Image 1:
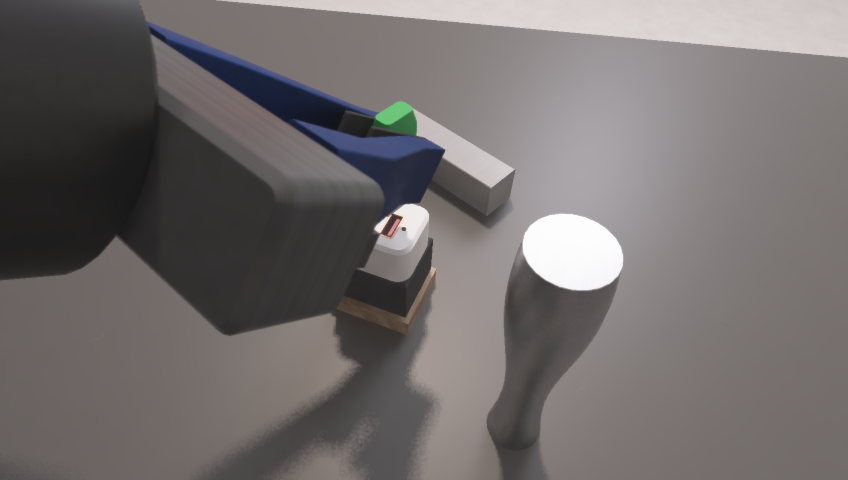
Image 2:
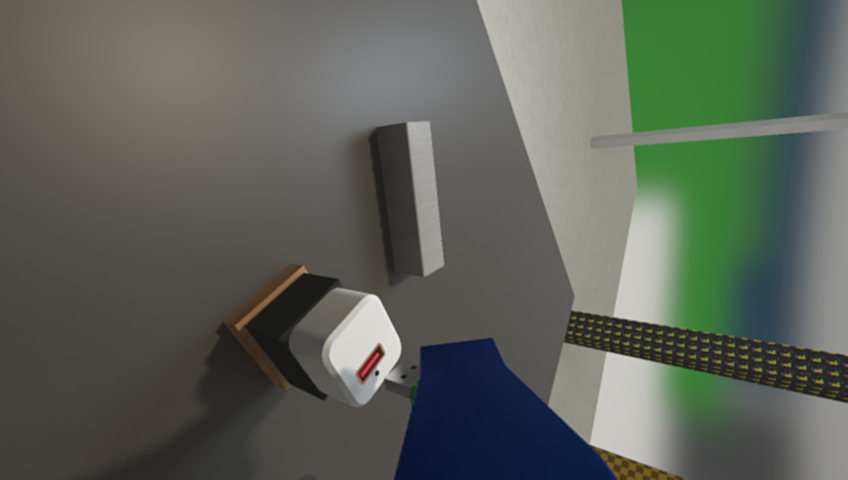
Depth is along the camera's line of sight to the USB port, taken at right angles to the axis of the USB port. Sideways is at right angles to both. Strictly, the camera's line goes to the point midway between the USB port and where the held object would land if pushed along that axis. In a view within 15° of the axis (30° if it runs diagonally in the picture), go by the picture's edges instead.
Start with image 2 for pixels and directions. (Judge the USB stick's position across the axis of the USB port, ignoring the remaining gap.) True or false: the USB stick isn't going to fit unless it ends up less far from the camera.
True
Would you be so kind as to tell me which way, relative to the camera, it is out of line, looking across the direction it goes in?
Away from the camera
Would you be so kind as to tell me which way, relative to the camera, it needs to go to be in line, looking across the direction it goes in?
Toward the camera
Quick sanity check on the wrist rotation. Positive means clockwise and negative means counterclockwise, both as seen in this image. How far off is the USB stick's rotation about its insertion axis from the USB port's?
19°
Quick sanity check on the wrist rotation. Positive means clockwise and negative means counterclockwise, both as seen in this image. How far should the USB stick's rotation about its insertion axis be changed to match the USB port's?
-19°
